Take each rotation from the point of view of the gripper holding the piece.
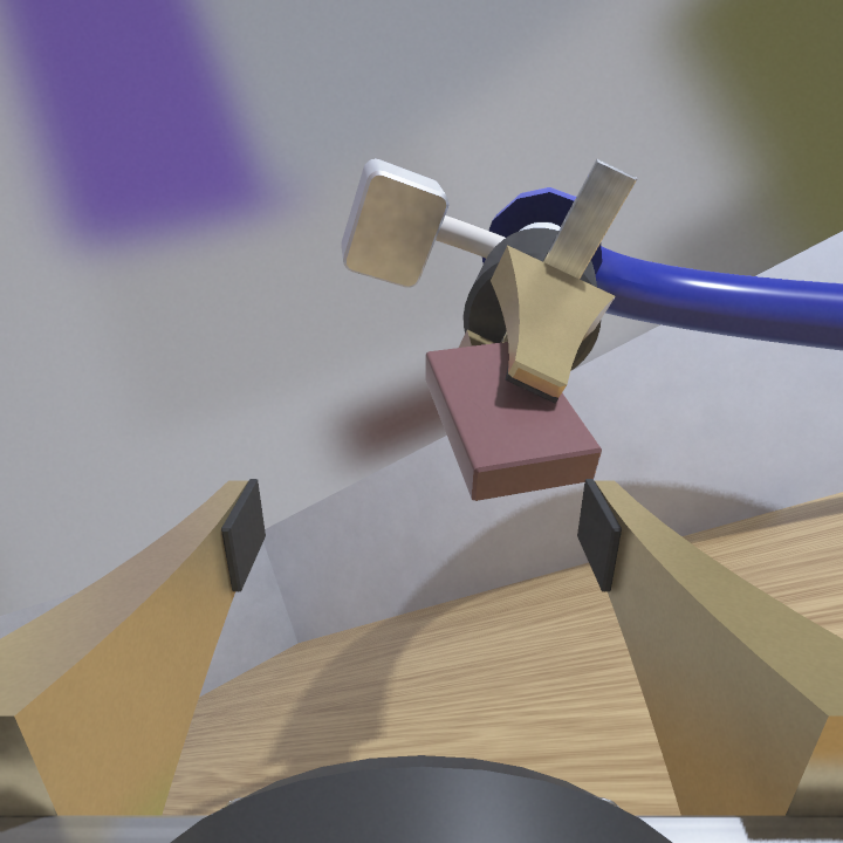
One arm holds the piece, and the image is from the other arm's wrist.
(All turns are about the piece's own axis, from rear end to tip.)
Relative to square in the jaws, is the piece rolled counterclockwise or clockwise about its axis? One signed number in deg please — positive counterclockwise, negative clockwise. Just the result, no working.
-22

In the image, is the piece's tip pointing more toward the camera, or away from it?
Toward
